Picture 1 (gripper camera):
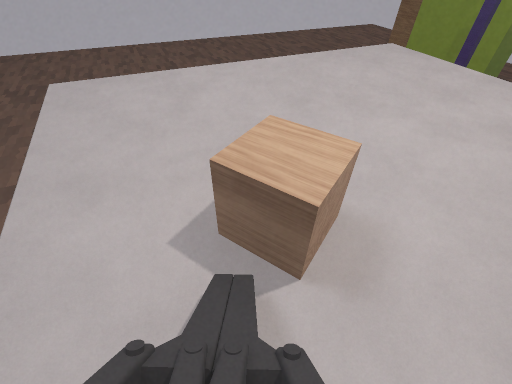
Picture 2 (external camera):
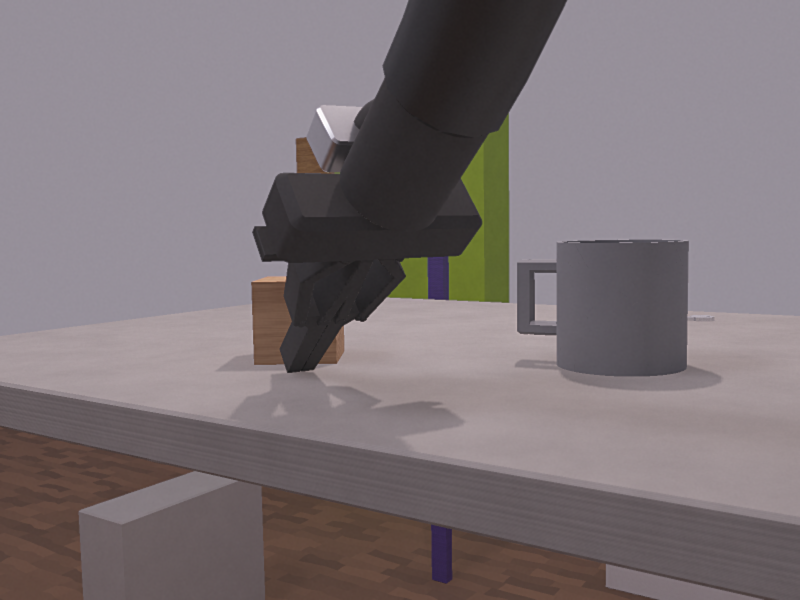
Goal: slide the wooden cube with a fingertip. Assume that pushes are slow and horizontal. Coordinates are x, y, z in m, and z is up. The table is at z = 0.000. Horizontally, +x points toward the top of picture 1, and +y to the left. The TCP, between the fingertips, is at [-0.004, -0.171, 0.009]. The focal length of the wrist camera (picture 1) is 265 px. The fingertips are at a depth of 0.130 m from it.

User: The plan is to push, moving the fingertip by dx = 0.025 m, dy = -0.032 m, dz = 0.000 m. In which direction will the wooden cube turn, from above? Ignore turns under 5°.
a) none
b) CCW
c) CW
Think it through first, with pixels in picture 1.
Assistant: The push goes from [233, 293] to [292, 250].
In picture 1, it goes mostly right.
The center of mass is at [284, 192]. Projected to the push's height, it's at [281, 215].
The push's line passes below the center of mass.
Pushing right, below the center of mass, turns it counterclockwise.
Answer: b

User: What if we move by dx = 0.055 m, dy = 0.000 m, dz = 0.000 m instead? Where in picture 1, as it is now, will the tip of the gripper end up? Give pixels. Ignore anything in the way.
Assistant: [238, 211]

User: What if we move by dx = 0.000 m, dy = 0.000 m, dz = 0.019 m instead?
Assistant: [231, 272]
